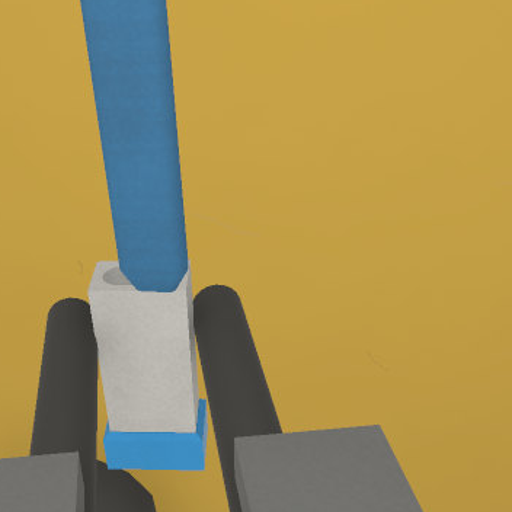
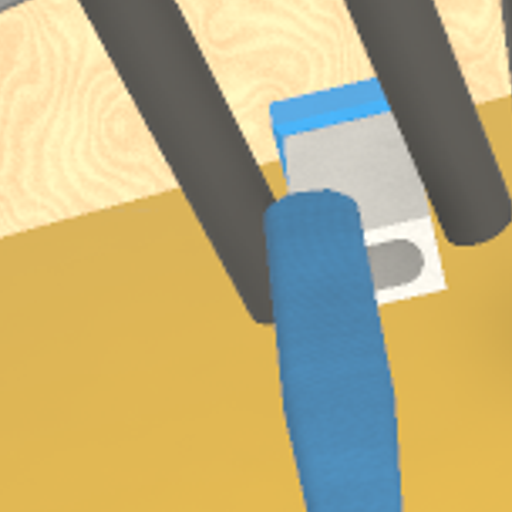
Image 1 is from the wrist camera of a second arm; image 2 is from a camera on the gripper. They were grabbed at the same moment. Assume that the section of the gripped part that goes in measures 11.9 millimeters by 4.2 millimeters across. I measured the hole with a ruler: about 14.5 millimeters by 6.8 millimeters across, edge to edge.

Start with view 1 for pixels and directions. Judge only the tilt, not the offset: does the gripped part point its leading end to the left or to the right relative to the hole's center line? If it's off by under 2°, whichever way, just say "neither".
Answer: neither

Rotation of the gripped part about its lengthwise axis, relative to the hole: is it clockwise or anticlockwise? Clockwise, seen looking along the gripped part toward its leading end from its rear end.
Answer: Clockwise

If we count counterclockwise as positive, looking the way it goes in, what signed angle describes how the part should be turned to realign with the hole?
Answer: 7°

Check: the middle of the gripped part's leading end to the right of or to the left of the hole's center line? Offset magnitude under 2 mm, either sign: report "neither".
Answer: Right

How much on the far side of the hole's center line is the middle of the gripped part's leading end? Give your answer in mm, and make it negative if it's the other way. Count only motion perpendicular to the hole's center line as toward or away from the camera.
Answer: -15.0

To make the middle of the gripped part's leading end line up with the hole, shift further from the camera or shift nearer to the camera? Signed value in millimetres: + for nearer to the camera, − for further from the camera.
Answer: -15.0

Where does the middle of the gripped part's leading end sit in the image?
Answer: [156, 287]

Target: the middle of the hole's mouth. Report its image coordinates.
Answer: [139, 275]

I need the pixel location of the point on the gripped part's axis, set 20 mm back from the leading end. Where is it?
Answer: [143, 179]

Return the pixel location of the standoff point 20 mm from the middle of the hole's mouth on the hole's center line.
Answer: [129, 177]

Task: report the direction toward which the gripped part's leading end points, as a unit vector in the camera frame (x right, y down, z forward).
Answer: [0.10, 0.78, 0.61]

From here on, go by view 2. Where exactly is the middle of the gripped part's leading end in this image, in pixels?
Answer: [309, 200]

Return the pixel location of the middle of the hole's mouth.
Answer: [370, 269]

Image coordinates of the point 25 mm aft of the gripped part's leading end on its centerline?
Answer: [323, 294]

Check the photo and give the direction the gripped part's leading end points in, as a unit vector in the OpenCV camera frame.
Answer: [-0.11, -0.65, 0.75]

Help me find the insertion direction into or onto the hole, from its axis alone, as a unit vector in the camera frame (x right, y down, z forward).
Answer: [-0.10, -0.65, 0.76]

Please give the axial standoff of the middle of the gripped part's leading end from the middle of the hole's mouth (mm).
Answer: 6.2 mm

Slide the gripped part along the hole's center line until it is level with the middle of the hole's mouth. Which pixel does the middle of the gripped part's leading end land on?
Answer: [307, 179]

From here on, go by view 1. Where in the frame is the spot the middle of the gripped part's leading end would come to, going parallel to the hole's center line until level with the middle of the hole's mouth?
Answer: [159, 317]
